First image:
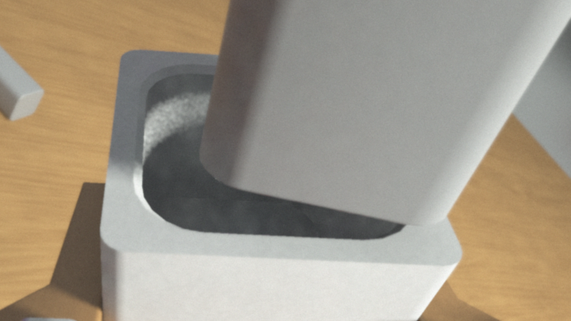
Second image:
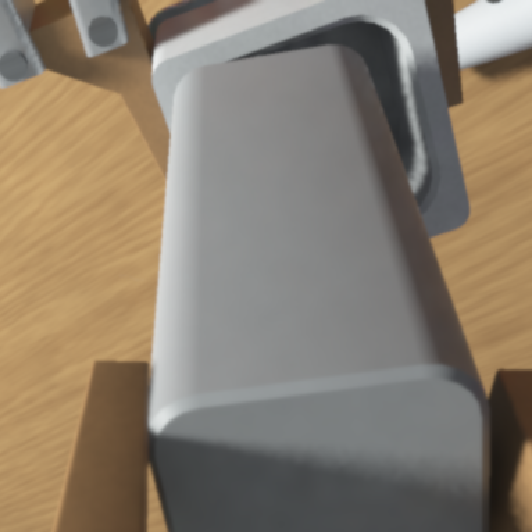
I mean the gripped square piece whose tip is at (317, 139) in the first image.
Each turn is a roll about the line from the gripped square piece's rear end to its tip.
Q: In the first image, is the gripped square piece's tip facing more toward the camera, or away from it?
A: away
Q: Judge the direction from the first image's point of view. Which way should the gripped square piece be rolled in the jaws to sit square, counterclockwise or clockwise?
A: clockwise
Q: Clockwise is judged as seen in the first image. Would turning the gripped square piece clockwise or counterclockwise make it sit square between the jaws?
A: clockwise
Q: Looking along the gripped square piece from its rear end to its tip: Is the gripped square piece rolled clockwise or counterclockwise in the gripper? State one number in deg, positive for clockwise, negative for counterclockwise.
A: -13
